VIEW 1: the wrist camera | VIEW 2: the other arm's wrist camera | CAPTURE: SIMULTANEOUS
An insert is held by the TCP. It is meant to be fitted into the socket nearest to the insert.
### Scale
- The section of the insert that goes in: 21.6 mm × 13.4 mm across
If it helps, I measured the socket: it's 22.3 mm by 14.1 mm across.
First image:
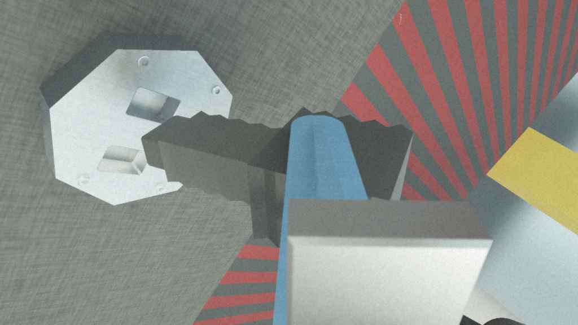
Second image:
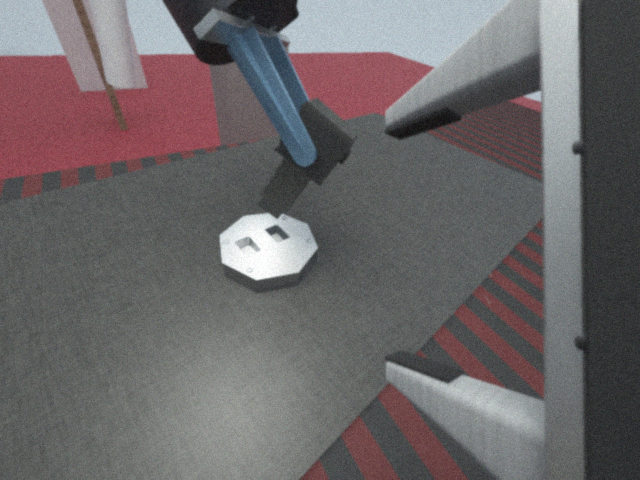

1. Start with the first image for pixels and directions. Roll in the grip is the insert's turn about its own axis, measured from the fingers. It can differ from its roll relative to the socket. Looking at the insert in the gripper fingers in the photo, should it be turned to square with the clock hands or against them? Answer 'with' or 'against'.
with
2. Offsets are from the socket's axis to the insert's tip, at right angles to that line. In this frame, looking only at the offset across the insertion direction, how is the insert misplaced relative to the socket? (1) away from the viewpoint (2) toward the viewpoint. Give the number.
2
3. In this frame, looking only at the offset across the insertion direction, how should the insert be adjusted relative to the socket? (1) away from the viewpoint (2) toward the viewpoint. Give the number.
1
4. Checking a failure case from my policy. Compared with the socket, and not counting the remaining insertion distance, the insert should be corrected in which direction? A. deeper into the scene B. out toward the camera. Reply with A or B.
A
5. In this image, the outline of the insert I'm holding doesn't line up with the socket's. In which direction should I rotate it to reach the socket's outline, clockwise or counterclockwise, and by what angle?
Clockwise, 32.6°.
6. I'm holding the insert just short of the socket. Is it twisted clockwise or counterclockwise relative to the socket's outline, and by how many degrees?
Counterclockwise, 32.6 degrees.
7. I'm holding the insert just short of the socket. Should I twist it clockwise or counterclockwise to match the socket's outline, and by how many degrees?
Clockwise, 32.6 degrees.
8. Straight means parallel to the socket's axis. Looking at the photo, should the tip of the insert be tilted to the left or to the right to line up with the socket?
To the right.
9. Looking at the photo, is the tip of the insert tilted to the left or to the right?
To the left.
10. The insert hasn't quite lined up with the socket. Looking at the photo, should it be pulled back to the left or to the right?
It should be pulled back to the right.
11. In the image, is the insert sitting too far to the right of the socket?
No
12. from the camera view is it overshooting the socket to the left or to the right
to the left
